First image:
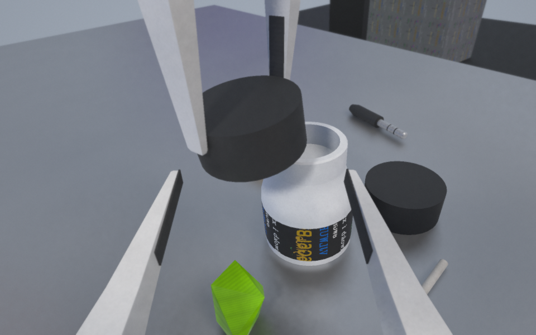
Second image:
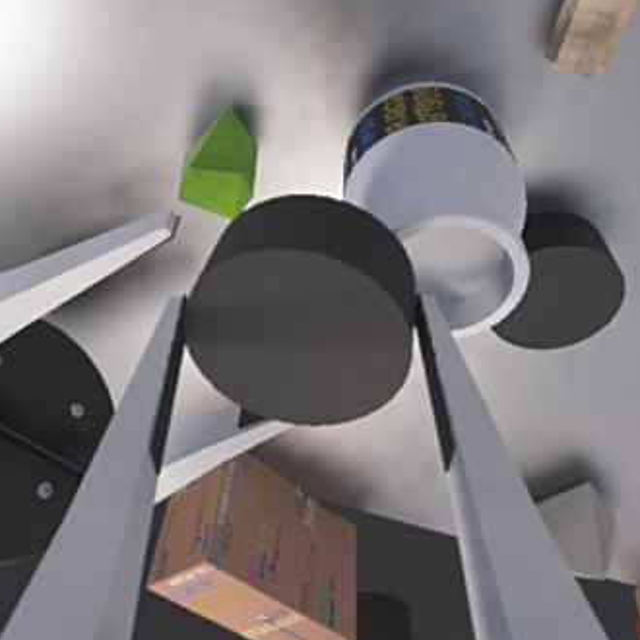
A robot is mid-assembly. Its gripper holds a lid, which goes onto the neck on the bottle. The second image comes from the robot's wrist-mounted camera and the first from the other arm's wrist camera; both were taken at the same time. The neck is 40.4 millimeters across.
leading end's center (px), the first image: (252, 145)
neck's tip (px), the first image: (306, 140)
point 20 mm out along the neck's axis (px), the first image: (305, 103)
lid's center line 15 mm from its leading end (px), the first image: (245, 115)
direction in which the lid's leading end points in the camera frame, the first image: [0.17, 0.76, 0.63]
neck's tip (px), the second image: (445, 282)
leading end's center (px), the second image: (312, 284)
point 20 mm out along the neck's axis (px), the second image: (455, 339)
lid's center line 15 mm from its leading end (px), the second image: (300, 327)
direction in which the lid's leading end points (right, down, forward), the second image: [0.16, -0.59, 0.79]
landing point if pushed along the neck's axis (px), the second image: (315, 252)
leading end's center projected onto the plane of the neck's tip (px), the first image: (255, 169)
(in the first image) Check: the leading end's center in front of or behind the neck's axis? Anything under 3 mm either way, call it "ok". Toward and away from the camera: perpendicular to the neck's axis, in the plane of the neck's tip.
in front
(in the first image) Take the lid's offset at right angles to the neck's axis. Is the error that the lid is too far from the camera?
No
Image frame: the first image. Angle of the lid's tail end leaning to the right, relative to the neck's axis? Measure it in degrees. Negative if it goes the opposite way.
-5
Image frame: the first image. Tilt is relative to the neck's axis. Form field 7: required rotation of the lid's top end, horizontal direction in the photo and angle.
Right, 5°
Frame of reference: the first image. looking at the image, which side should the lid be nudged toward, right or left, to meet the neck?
right
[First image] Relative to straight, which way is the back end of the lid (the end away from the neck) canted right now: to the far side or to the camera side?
Camera side
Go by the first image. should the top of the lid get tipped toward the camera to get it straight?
no
